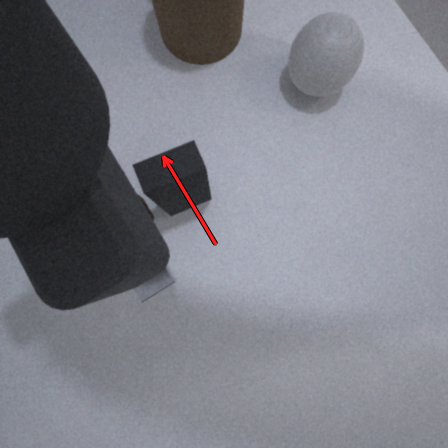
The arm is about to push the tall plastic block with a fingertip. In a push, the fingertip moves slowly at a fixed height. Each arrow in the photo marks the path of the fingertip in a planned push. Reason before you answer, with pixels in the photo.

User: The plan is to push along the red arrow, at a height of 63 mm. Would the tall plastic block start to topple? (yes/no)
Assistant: Center of mass: (180, 185)
Path: (215, 243) to (163, 157)
The push is 63 mm up, and the edge of the base is 10 mm past the center of mass.
Tipping takes table friction over about 0.2, and most tables have more.
Answer: yes
